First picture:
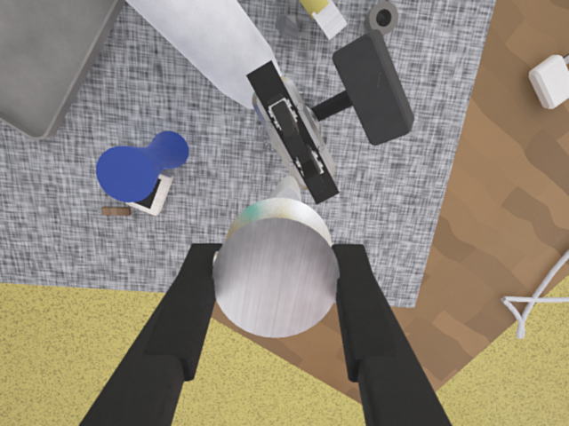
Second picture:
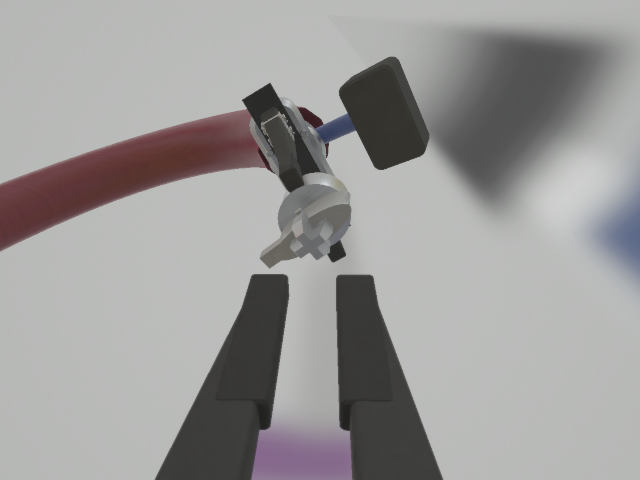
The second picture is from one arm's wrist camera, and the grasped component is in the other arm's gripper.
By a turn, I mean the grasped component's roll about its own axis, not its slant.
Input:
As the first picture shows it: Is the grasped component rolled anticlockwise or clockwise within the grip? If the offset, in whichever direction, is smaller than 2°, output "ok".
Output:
Clockwise
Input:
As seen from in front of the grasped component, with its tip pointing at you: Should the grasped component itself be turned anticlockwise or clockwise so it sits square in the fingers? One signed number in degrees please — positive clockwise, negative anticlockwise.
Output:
10
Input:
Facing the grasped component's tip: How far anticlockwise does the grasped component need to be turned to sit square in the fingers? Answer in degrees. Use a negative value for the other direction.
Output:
-10
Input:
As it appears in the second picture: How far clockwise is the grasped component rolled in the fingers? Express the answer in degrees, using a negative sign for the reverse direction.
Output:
-10
